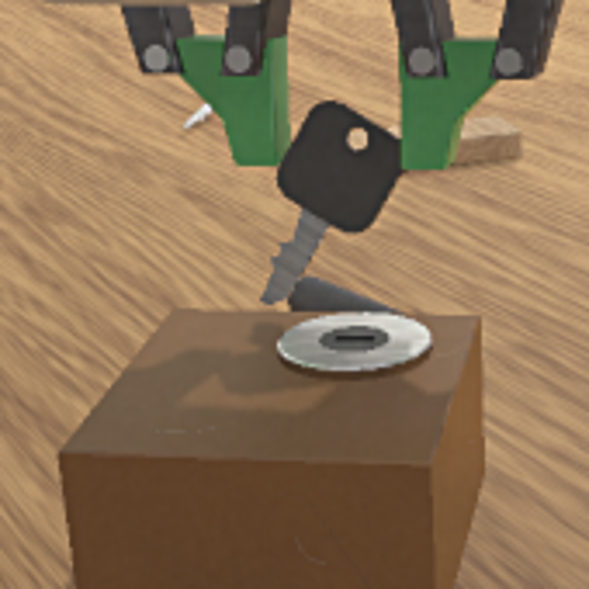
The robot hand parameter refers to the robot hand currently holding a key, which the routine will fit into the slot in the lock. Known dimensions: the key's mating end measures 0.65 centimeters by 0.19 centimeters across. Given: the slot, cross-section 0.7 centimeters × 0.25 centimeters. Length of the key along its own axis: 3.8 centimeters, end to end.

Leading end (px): [265, 302]
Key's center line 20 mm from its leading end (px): [318, 208]
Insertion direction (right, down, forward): [0.02, 0.90, 0.43]
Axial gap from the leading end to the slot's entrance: 0.9 mm
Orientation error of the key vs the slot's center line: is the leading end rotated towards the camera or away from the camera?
Towards
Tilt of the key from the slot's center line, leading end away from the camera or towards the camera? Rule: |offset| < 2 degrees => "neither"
Towards
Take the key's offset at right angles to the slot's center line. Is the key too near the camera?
No
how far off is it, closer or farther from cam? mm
farther, 19.0 mm
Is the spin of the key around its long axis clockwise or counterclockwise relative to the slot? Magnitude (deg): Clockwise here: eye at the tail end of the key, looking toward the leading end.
Can't tell exactly from this view: probably between 9 degrees clockwise and 37 degrees counterclockwise. A closer look or another angle would help.
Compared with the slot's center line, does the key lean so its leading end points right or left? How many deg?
33 degrees left
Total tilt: 33 degrees
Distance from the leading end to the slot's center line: 24.5 mm
